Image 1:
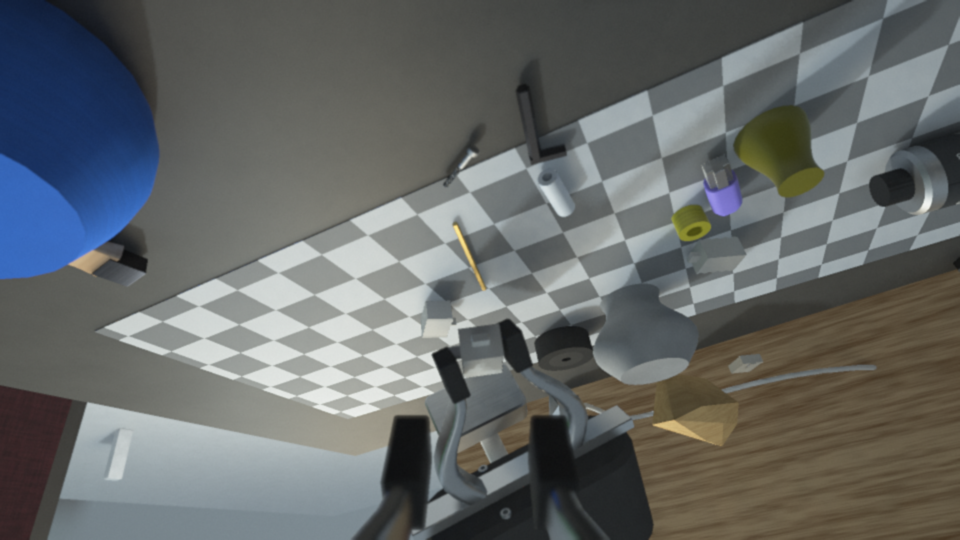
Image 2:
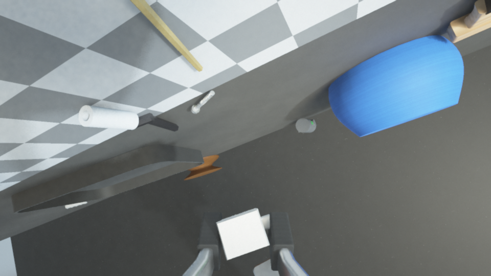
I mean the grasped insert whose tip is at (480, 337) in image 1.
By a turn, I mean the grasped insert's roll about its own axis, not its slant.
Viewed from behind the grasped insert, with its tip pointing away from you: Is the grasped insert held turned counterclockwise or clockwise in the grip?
counterclockwise
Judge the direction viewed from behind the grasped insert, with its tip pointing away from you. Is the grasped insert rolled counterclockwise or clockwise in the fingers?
counterclockwise
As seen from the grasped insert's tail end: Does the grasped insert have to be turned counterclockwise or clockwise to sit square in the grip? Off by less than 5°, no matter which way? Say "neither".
clockwise
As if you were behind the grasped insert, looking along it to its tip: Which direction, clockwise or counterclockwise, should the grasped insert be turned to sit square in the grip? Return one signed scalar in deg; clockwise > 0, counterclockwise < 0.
18
